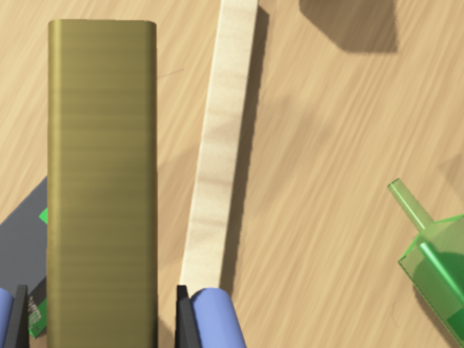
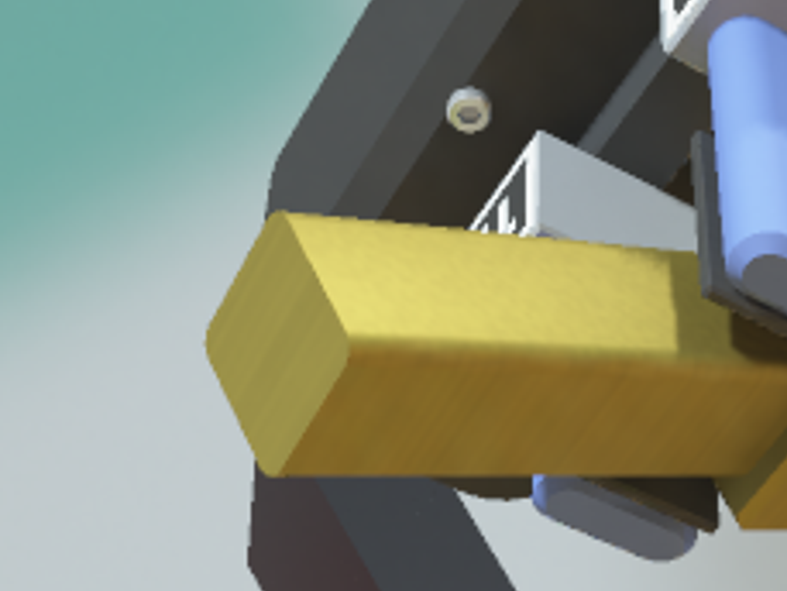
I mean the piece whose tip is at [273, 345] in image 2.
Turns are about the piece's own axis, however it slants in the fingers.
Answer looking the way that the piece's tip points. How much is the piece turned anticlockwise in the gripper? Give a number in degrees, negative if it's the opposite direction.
-3
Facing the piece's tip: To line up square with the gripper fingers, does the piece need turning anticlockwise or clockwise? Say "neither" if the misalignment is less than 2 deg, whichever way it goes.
clockwise
